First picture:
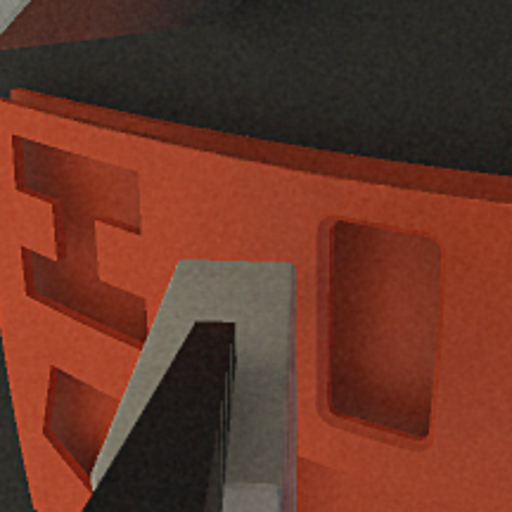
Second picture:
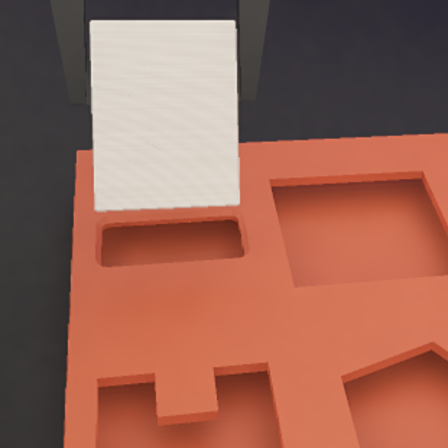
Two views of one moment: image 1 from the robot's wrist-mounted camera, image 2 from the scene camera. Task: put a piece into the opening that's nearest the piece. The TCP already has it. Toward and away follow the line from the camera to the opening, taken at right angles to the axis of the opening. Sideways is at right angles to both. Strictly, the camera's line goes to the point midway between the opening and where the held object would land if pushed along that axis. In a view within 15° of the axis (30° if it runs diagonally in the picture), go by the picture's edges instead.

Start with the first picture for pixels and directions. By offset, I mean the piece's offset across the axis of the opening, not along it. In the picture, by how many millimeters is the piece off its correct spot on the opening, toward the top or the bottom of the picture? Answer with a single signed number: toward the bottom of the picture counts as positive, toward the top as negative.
-13.7 mm
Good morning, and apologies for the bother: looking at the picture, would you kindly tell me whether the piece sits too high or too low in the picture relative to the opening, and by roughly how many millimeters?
Too high, by 13.7 mm
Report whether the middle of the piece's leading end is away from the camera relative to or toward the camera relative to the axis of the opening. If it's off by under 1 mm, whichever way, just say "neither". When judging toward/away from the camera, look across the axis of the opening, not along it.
away
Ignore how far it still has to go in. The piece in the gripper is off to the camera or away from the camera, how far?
Away from the camera, 9.0 mm.
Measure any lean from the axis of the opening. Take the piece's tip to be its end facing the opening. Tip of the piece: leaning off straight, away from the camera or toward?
Away
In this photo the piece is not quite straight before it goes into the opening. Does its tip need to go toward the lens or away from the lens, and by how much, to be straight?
Toward the lens, 21°
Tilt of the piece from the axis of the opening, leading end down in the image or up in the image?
up
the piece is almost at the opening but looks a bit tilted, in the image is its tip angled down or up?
its tip is angled up.
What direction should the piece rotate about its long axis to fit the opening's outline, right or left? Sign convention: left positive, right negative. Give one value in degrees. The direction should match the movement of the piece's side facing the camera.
0
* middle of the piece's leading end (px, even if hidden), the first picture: (240, 366)
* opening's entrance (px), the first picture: (376, 340)
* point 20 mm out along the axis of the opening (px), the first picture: (329, 381)
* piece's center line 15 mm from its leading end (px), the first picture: (233, 408)
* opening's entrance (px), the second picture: (172, 236)
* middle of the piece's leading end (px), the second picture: (167, 205)
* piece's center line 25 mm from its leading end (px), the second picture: (165, 134)
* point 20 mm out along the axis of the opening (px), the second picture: (171, 194)
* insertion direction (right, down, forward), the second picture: [-0.08, 0.84, 0.54]
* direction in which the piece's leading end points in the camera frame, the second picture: [0.02, 1.00, 0.03]
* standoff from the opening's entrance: 27.5 mm
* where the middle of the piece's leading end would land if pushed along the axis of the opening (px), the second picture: (168, 264)
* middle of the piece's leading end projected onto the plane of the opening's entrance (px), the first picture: (312, 314)
